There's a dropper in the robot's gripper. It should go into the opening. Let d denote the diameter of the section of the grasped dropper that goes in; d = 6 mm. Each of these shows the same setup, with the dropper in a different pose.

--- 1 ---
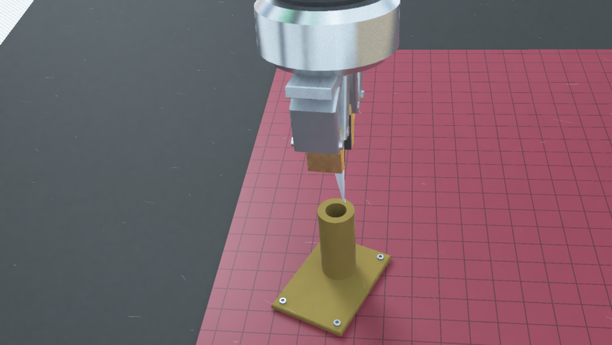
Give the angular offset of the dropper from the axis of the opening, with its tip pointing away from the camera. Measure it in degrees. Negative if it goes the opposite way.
22
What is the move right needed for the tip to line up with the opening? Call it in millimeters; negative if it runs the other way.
-5
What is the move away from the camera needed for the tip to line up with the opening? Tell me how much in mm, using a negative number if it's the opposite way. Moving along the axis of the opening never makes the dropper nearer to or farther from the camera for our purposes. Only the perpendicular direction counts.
-1
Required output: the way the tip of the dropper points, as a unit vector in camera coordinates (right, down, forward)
[0.12, 0.48, 0.87]
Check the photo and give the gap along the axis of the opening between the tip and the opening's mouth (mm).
5

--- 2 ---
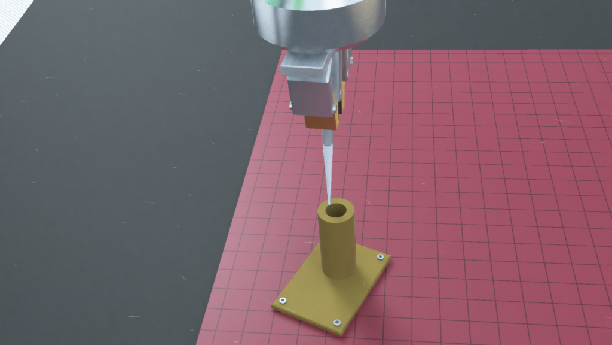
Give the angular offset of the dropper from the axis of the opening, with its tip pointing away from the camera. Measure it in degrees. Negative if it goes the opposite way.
-5
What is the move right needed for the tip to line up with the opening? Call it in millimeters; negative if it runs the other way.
4
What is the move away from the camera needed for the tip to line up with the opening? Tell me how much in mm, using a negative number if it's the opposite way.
-6
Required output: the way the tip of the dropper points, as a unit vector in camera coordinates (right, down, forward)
[0.04, 0.83, 0.56]
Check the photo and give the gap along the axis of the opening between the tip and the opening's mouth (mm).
0

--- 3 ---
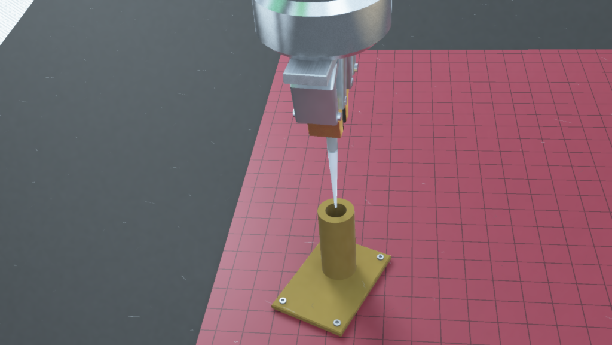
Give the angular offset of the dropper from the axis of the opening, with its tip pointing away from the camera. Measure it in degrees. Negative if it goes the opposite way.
0
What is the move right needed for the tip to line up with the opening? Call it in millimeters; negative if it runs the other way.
0
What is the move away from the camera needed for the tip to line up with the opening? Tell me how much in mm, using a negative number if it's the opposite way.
0
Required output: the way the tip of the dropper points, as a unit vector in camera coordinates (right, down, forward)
[0.07, 0.78, 0.63]
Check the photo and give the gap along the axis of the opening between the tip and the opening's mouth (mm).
3

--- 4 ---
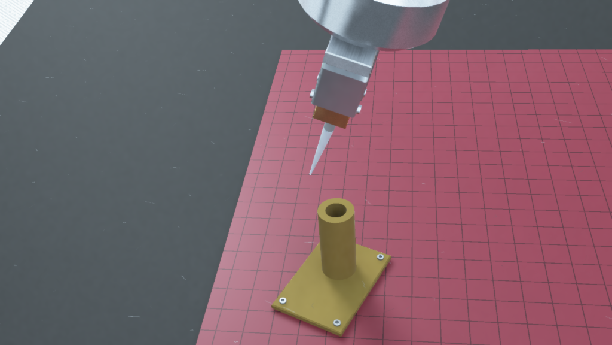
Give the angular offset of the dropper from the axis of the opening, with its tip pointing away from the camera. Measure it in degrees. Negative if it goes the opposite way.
16
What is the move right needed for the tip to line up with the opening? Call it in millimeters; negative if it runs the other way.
14
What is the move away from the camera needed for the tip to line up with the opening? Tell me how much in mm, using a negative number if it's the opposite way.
-4
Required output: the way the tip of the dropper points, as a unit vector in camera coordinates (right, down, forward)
[-0.22, 0.57, 0.79]
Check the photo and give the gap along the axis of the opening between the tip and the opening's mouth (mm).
27

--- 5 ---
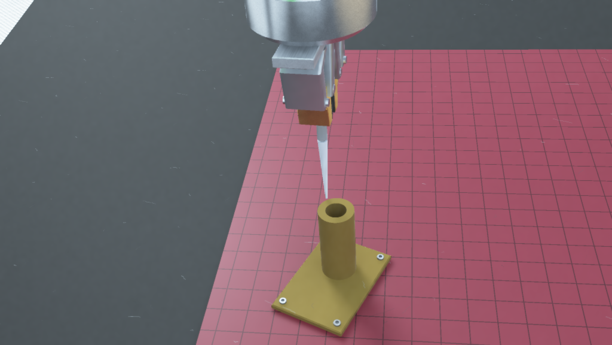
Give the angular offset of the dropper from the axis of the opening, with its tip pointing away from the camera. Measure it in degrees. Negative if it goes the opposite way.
-3
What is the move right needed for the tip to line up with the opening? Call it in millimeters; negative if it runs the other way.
5
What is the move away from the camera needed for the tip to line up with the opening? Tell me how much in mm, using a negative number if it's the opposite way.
-11
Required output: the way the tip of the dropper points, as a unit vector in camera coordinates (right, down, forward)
[0.07, 0.80, 0.59]
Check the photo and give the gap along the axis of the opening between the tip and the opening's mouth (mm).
1

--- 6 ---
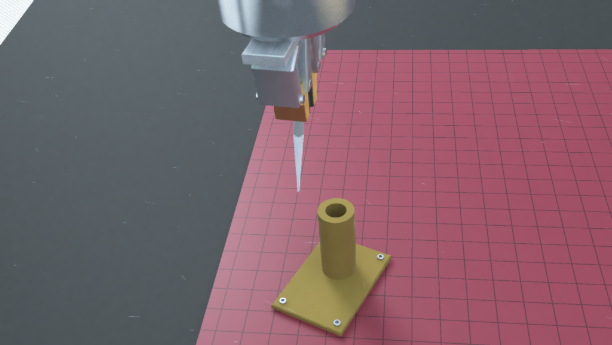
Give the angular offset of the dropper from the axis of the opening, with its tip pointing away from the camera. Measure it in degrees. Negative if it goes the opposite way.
1
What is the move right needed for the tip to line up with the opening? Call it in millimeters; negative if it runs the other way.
22
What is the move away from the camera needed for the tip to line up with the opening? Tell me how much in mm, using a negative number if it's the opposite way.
-7
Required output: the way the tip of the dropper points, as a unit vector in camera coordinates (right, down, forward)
[-0.01, 0.76, 0.64]
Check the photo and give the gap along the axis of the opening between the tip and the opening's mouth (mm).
11

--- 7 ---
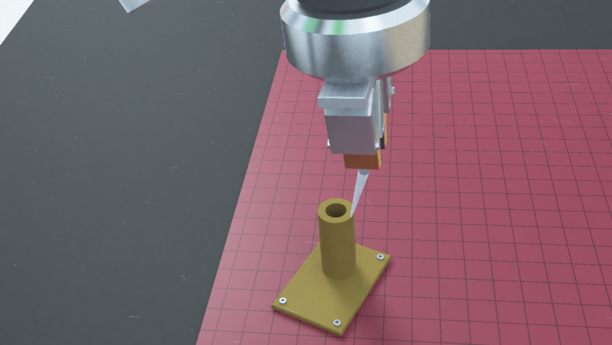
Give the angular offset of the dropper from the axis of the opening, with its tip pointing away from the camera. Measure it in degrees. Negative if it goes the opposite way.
14
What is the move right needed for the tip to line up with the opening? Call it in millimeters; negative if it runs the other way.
-9
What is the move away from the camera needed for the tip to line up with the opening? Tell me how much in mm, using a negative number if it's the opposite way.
12
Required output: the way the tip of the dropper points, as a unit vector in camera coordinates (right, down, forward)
[-0.11, 0.60, 0.79]
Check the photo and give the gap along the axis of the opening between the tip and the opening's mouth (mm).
6

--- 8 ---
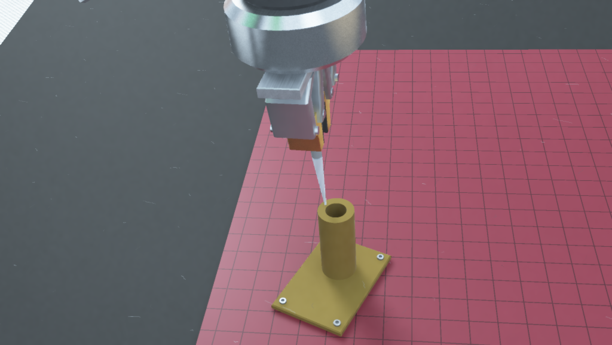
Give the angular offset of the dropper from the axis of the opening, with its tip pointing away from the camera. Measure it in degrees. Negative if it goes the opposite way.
9
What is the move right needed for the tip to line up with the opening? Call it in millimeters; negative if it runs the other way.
6
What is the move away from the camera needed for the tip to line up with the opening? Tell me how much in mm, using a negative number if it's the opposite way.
-6
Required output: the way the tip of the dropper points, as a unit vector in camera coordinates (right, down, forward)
[0.13, 0.66, 0.74]
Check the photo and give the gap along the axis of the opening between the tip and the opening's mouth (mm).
0
